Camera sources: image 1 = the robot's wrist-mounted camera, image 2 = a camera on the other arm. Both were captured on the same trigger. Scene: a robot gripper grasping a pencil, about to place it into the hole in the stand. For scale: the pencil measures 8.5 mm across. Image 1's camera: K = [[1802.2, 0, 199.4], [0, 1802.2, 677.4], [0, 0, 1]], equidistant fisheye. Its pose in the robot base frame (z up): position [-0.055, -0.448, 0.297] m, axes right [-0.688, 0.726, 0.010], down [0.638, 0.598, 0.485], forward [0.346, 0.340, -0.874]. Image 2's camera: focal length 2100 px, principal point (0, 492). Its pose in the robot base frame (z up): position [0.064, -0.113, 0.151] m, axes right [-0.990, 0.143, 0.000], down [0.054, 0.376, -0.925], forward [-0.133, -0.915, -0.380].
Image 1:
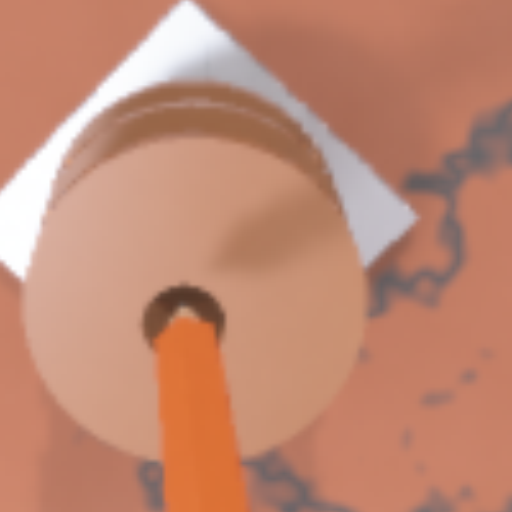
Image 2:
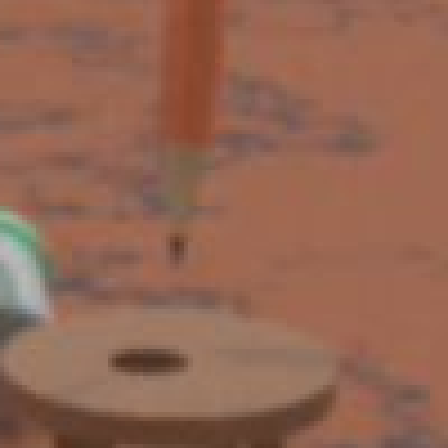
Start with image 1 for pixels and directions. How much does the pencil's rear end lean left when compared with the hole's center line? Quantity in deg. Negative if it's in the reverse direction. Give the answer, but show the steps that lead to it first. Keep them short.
Leading end at (183, 307)
50 mm back along its center line: (198, 432)
If it were straight, that would be at (184, 445)
The difference has a component of 14.8 px right
At about 9.31 px/mm, that's 14.8 / 9.31 = 1.6 mm
Its rear end leans asin(1.6 / 50) = 2° that way, so its leading end points left
Final answer: -2
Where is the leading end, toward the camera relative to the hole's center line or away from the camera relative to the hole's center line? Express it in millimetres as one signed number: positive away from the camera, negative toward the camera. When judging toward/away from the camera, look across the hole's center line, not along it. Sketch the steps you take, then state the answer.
Image 1: leading end at (183, 307), hole at (183, 325)
Image 2: leading end at (176, 266), hole at (148, 361)
Let g be the gap along the axis, d the offset away from image 1's camera, and s the offset to the right in image 1
s ≈ -0.1 mm
In image 1 it looks -2.3 mm out along the axis: 0.31 g + 0.95 d = -2.3
In image 2 it looks 13.8 mm out along the axis: 0.95 g - 0.27 d - 0.18 s = 13.8
Solving: g = 12.6 mm, d = -6.5 mm
Final answer: -6.5
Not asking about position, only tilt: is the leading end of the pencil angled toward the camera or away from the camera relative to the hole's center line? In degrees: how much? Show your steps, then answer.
If it were straight, the pencil would be seen about 17° from end-on
It's seen about 16° from end-on
Its rear end leans 17 - 16 = 1° toward the camera, so its leading end points away from the camera
Final answer: away, 1 deg
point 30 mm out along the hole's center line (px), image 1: (184, 397)
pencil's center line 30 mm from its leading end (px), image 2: (192, 56)
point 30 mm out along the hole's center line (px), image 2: (154, 155)
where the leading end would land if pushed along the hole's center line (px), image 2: (173, 350)
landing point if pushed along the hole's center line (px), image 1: (183, 281)
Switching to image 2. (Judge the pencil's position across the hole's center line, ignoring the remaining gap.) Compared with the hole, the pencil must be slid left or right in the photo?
Left
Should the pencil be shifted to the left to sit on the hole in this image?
Yes
